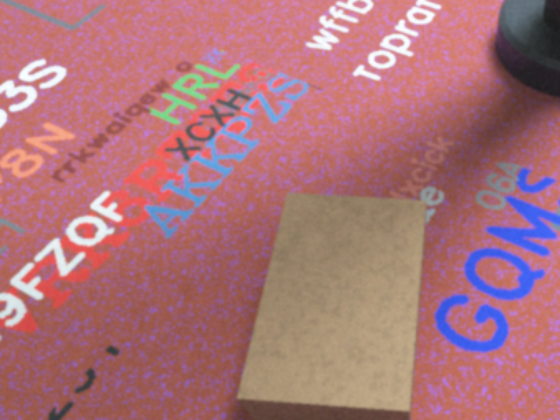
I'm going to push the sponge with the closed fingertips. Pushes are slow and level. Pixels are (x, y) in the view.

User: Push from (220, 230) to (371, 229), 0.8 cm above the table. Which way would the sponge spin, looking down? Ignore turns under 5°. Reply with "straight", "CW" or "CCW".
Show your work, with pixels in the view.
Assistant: In the view, it goes mostly right.
The center of mass is at (344, 305). Projected to the push's height, it's at (346, 311).
The push's line passes above the center of mass.
Pushing right, above the center of mass, turns it clockwise.
Answer: CW
